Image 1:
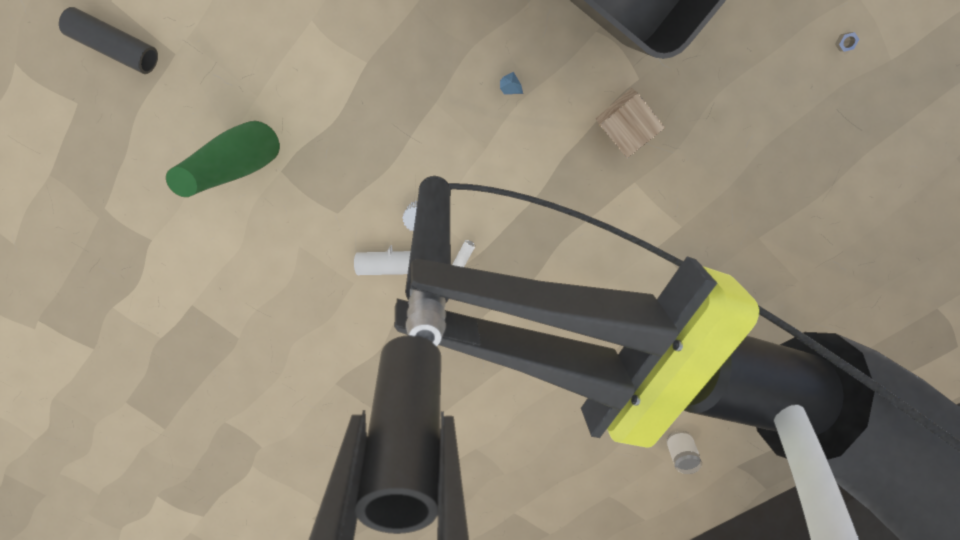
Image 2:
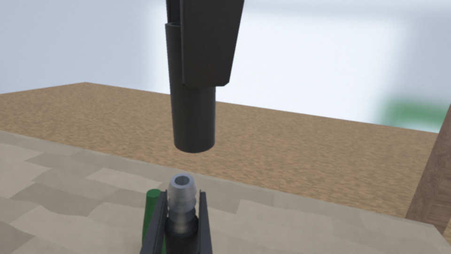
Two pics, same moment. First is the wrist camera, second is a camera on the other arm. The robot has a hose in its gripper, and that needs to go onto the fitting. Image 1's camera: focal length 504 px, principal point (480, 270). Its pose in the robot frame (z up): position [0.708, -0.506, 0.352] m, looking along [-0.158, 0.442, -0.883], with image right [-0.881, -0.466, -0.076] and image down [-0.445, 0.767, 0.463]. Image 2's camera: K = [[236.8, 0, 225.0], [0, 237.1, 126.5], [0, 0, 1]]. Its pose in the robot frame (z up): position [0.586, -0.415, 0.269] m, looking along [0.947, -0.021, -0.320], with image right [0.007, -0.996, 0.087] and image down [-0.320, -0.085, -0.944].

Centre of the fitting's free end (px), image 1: (424, 337)
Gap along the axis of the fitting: 18.5 mm
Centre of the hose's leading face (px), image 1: (411, 357)
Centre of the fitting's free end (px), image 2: (182, 180)
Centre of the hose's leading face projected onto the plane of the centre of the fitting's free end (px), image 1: (414, 321)
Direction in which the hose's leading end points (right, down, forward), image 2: [-0.04, 0.88, 0.47]
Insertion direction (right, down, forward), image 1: [-0.05, -0.52, 0.85]
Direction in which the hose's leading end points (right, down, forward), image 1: [-0.05, -0.57, 0.82]
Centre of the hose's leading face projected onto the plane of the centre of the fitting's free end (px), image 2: (193, 173)

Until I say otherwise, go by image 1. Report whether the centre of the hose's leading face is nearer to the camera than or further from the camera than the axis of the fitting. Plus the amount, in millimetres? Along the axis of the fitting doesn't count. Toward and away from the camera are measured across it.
Nearer, 6.6 mm

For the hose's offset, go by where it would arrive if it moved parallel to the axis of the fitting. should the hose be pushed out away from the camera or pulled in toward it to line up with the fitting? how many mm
pushed out away from the camera, 6.6 mm
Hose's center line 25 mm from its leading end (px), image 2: (193, 91)
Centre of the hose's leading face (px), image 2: (194, 142)

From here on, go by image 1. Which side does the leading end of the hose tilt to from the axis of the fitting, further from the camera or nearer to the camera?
Nearer

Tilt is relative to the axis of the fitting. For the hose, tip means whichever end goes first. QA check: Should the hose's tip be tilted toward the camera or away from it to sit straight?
The tip should be tilted 3° away from the camera.
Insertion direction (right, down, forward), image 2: [-0.09, 0.89, 0.45]
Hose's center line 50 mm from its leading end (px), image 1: (397, 507)
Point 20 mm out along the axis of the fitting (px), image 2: (182, 145)
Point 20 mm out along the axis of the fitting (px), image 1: (422, 376)

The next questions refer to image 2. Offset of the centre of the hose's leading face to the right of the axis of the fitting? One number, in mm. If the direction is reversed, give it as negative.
+5.6
